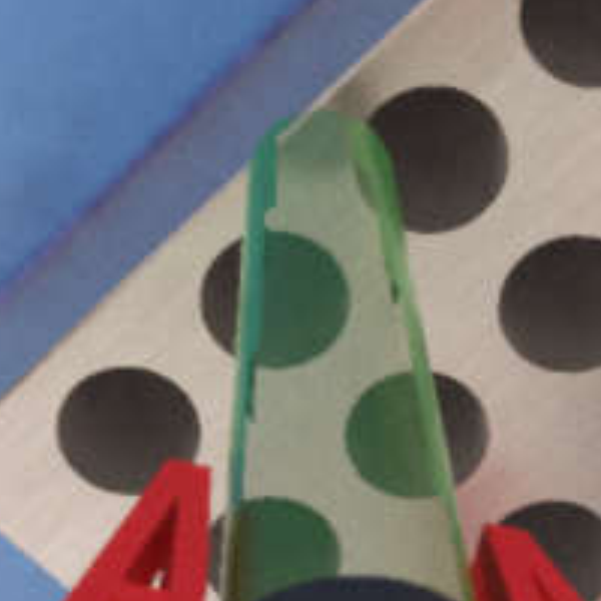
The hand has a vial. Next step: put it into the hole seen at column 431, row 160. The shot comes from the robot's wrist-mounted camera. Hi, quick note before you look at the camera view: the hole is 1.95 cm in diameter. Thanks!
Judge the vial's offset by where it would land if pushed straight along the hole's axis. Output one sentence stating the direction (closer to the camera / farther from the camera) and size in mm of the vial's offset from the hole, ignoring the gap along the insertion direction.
The vial is 4.3 mm closer to the camera.
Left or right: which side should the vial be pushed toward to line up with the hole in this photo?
right
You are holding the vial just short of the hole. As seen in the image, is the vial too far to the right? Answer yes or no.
No
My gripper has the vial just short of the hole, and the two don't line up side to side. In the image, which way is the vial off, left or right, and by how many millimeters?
Left, 13.6 mm
